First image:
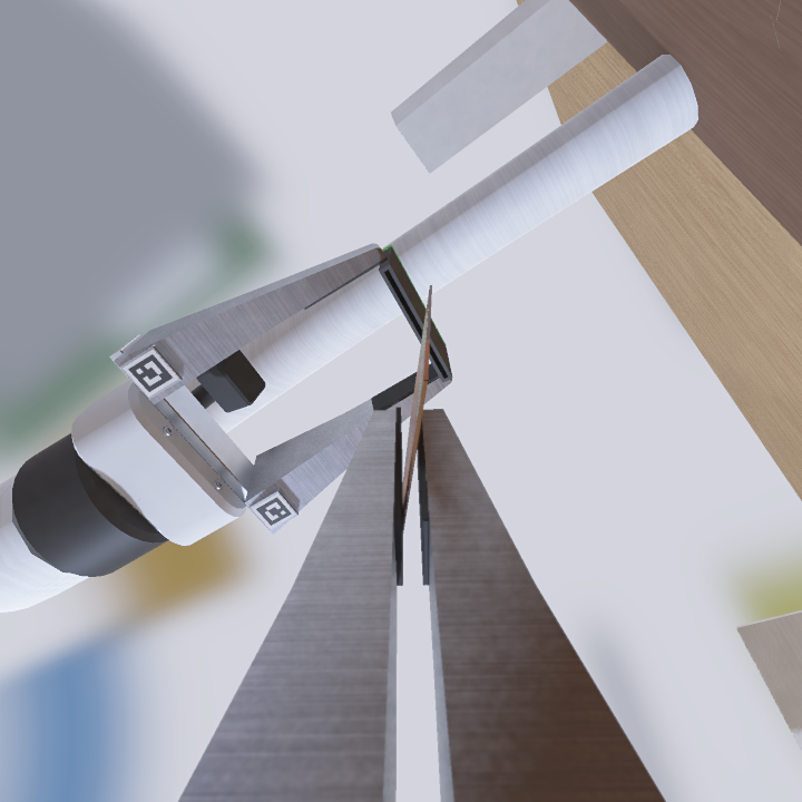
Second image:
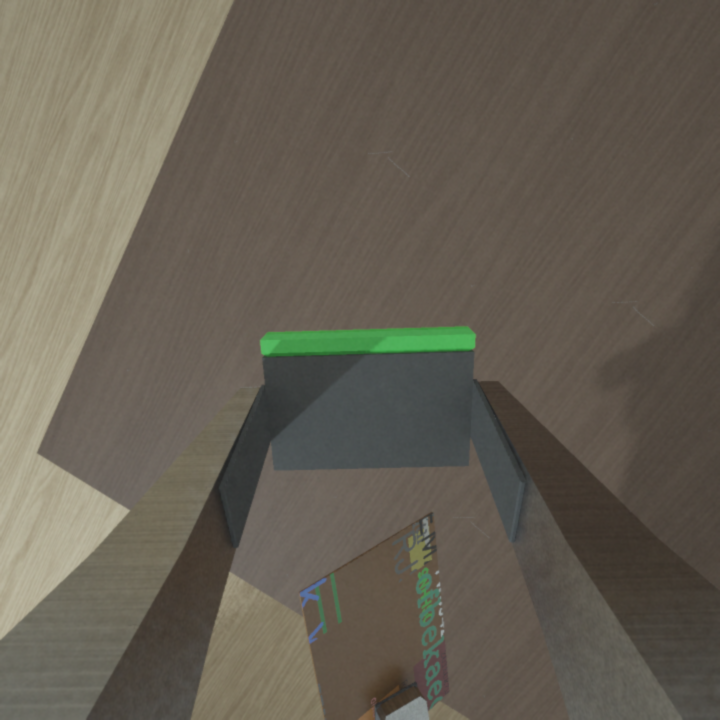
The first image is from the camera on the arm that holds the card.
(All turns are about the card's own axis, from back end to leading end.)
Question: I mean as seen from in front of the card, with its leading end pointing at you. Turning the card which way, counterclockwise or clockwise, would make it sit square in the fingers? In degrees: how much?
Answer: 9° clockwise
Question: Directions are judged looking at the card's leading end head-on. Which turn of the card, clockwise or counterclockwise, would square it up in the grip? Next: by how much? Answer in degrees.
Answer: 9° clockwise
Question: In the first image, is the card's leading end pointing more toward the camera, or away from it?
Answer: Away
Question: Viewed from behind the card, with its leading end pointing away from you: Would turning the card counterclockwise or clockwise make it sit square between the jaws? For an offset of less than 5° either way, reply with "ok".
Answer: Counterclockwise
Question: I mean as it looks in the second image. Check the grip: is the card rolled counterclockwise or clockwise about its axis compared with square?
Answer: Counterclockwise
